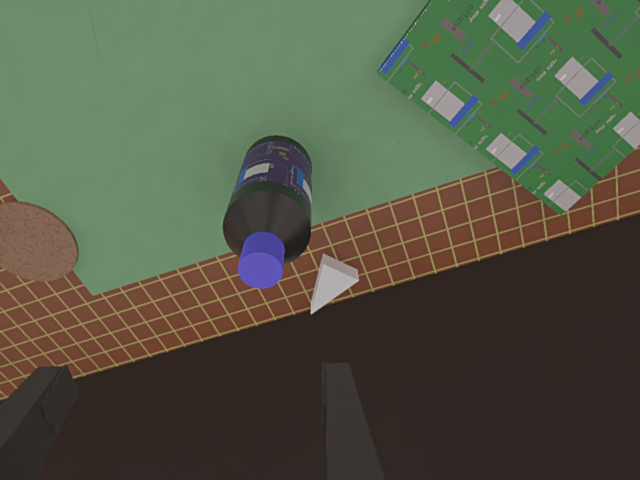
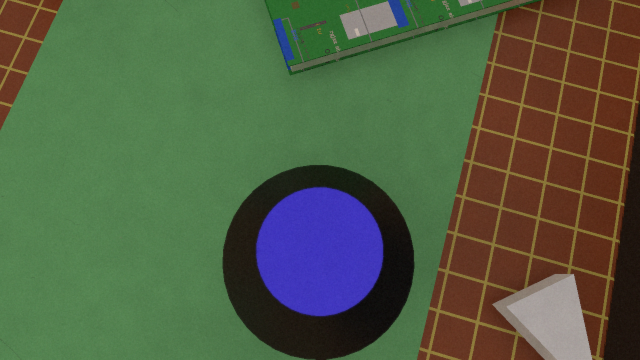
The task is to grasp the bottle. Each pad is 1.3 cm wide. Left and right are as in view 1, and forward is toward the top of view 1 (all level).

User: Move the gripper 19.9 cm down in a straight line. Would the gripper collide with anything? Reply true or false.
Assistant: false
